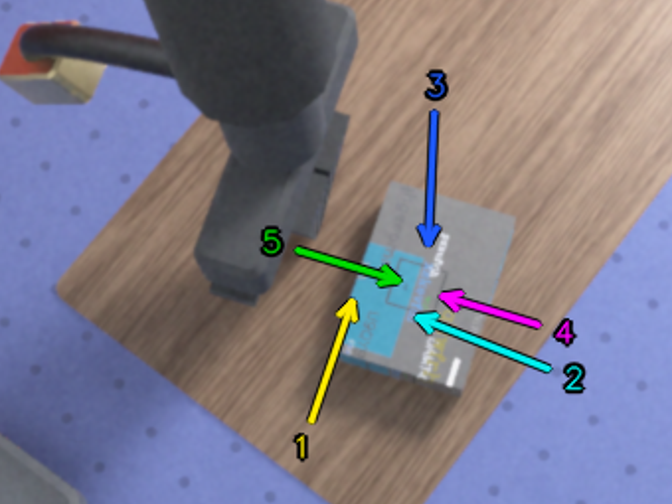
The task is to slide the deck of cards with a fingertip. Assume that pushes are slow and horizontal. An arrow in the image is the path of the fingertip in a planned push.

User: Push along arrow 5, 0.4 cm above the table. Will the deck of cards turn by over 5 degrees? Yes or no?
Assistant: No
